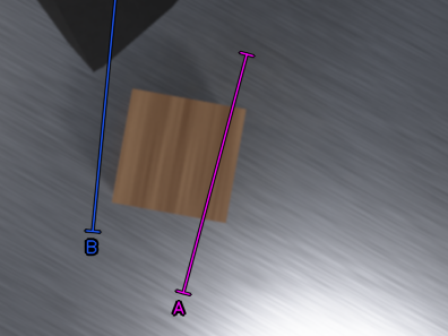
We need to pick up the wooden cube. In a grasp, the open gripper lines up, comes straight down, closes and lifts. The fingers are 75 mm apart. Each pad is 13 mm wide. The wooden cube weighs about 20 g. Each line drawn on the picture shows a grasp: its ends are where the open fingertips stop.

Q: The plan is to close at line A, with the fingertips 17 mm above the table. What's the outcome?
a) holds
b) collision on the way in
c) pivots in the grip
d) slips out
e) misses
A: a
